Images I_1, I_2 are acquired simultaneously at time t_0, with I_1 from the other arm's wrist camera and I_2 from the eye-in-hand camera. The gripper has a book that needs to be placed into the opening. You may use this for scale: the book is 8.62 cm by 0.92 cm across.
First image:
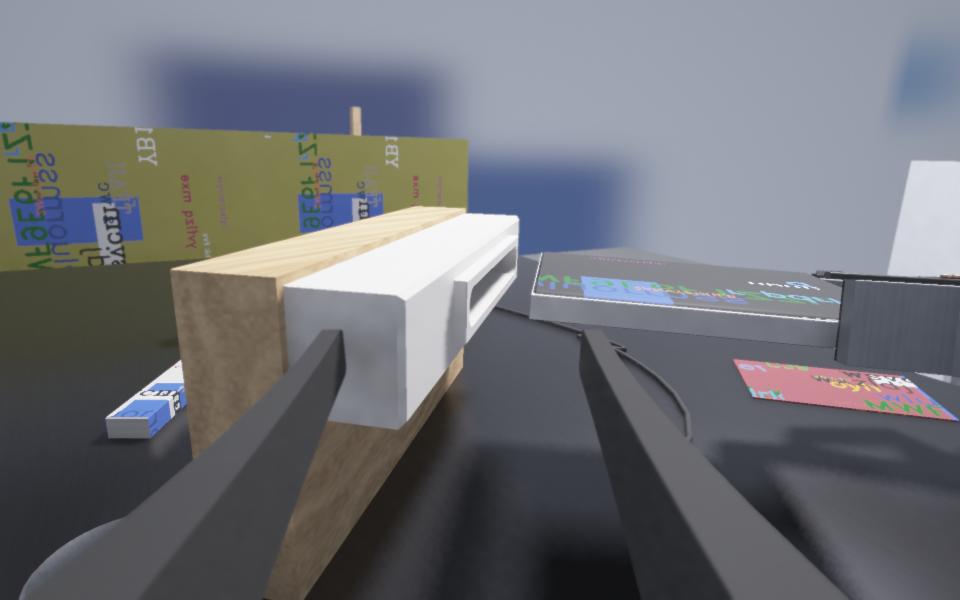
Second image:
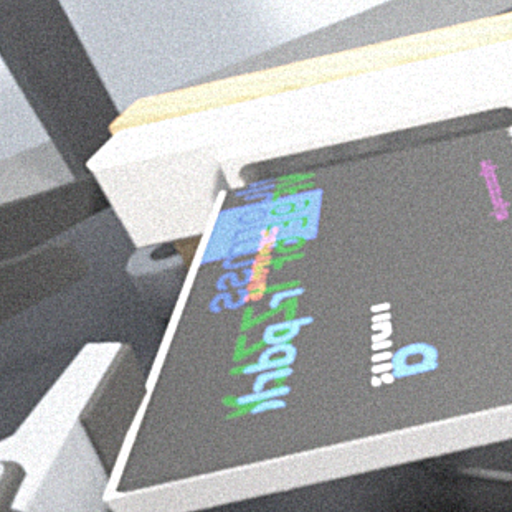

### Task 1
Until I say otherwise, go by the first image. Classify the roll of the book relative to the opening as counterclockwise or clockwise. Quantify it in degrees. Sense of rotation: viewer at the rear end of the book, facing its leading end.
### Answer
2 degrees clockwise
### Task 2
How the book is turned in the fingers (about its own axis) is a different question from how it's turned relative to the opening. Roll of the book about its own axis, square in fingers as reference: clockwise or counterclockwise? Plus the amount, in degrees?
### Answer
9 degrees counterclockwise
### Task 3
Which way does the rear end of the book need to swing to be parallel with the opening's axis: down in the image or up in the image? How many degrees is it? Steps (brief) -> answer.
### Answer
Leading end at (536, 279)
50 mm back along its center line: (679, 291)
If it were straight, that would be at (682, 288)
The difference has a component of 2.7 px down in the image
At about 2.89 px/mm, that's 2.7 / 2.89 = 0.9 mm
Its rear end leans asin(0.9 / 50) = 1° that way, so its leading end points up in the image
=> 1 degree up
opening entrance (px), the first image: (497, 278)
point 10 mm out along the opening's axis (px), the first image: (524, 280)
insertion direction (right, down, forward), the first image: [-0.98, -0.08, 0.20]
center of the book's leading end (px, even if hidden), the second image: (372, 170)
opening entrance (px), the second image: (378, 153)
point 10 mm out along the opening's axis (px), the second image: (376, 167)
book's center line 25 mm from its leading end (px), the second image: (372, 212)
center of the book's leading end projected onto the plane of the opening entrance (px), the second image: (375, 151)
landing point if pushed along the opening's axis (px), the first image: (497, 276)
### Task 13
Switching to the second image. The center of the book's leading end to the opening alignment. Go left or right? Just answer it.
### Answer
right
